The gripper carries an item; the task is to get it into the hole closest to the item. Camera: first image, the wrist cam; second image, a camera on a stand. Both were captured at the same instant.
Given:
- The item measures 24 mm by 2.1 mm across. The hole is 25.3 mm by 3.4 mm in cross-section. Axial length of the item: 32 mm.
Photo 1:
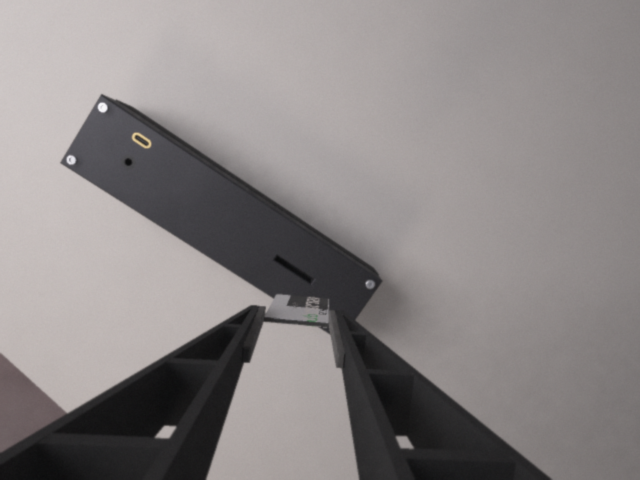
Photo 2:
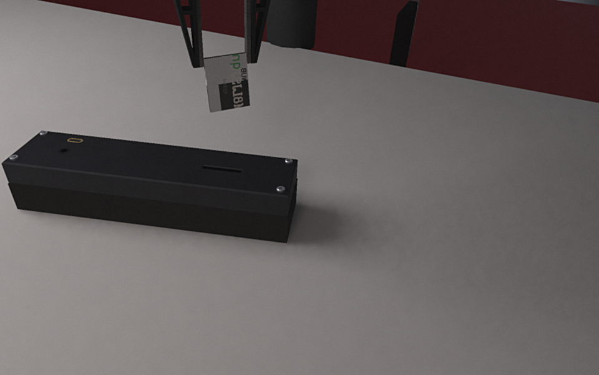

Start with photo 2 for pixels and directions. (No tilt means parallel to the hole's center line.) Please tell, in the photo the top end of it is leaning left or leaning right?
left

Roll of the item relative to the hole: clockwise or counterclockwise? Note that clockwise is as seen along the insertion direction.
counterclockwise

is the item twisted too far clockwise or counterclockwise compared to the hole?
counterclockwise

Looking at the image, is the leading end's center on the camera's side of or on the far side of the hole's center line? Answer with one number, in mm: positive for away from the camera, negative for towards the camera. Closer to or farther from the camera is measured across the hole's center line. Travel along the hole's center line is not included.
-1.9

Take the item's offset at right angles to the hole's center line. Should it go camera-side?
No.
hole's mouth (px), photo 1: (294, 269)
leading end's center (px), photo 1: (302, 298)
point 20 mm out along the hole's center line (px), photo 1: (292, 278)
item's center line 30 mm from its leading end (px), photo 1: (296, 320)
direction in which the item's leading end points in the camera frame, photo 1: [0.01, -0.11, 0.99]
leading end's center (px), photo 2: (230, 108)
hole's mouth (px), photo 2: (222, 168)
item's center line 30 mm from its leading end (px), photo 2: (225, 59)
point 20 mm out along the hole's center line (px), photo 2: (220, 141)
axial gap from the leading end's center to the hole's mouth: 43.4 mm
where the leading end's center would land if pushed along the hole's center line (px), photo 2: (232, 170)
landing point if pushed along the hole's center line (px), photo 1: (304, 276)

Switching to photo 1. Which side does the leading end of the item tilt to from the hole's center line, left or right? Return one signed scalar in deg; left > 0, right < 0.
-3

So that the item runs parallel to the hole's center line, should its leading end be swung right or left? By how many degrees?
left, 3°

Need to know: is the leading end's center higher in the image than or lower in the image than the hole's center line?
lower
